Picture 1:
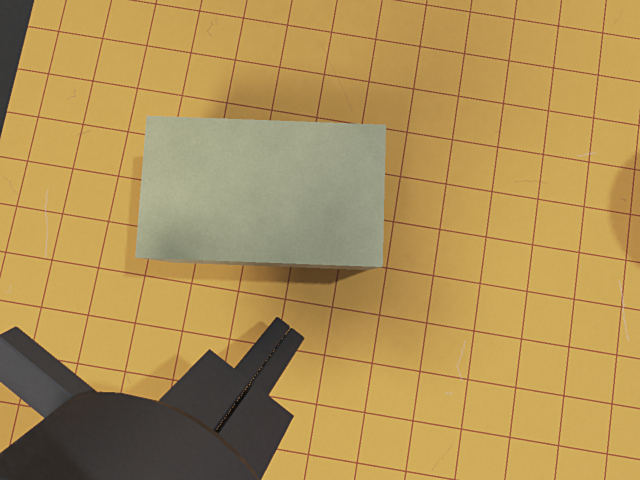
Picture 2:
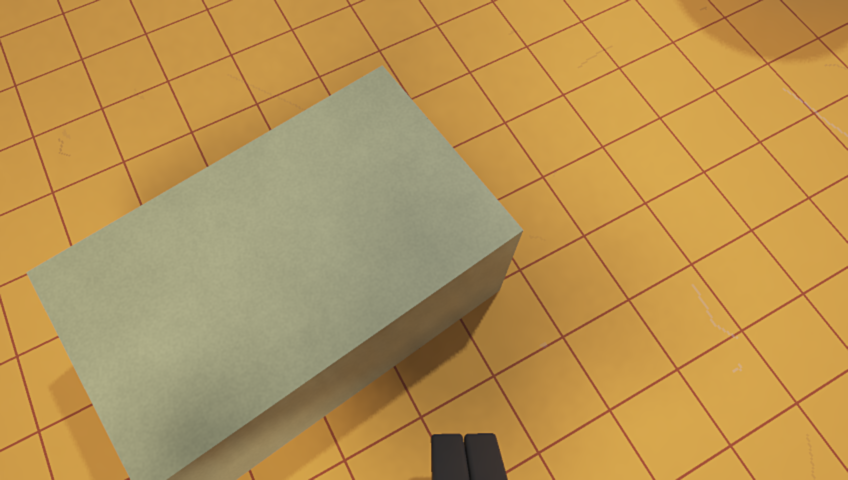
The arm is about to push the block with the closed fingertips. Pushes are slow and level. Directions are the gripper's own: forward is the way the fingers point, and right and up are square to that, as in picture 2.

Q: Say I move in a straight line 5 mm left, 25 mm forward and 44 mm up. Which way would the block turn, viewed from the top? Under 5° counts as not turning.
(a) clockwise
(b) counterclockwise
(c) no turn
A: b

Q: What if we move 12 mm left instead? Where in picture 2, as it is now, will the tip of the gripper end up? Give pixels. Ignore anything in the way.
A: (416, 449)

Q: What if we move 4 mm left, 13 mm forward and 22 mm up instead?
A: (442, 347)

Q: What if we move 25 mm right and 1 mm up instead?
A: (562, 443)
